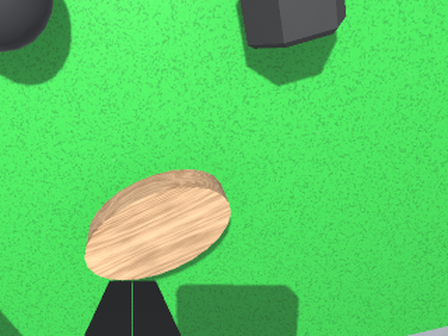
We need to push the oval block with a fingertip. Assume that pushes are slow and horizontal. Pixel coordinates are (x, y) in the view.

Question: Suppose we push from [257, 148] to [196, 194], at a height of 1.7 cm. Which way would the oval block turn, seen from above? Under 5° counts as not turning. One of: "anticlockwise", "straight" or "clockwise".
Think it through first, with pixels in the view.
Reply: In the view, it goes mostly left.
The center of mass is at [155, 224].
The push's line passes through the center of mass.
Pushing left, through the center of mass, slides it with almost no turn.
Answer: straight
